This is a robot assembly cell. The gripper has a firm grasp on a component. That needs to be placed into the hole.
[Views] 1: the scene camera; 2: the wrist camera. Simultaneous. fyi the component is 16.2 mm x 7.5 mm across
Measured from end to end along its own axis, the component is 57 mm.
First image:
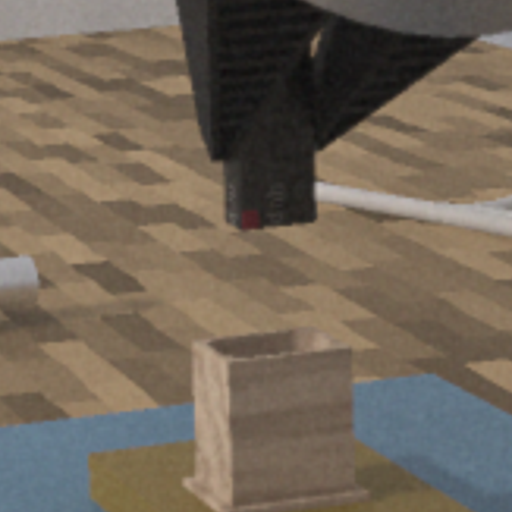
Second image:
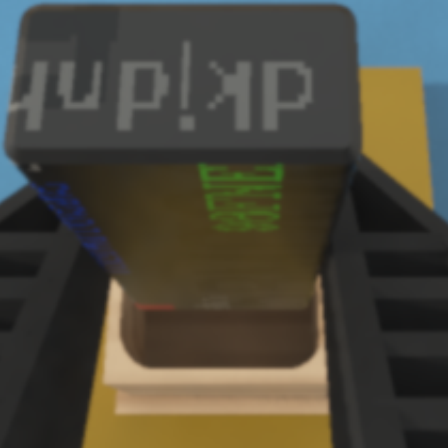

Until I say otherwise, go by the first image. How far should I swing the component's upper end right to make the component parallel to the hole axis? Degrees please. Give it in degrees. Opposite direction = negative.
0
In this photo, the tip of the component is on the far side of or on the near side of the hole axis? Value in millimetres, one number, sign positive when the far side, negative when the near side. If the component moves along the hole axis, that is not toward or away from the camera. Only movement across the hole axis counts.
0.4
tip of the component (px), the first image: (271, 223)
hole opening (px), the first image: (270, 343)
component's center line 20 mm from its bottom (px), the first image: (267, 122)
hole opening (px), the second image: (222, 297)
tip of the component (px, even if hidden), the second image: (223, 264)
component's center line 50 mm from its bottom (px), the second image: (193, 117)
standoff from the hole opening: 24.0 mm
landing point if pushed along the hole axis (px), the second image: (229, 297)
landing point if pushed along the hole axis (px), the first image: (274, 343)
